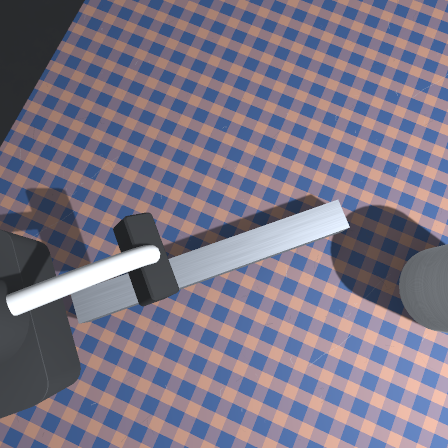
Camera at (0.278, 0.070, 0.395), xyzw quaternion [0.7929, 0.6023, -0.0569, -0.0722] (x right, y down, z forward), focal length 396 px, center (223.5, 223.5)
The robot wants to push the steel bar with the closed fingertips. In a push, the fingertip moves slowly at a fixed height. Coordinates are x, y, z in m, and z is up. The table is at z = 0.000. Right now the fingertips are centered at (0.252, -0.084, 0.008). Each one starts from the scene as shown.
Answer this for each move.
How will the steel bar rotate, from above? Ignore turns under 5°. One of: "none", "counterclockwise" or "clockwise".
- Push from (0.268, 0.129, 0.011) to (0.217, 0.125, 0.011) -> counterclockwise
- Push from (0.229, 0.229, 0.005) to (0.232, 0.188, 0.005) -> none
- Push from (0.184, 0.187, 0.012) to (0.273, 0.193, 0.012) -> clockwise
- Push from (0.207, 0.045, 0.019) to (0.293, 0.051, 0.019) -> counterclockwise
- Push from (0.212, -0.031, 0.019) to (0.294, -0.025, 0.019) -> counterclockwise
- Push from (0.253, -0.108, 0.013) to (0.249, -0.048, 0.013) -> none
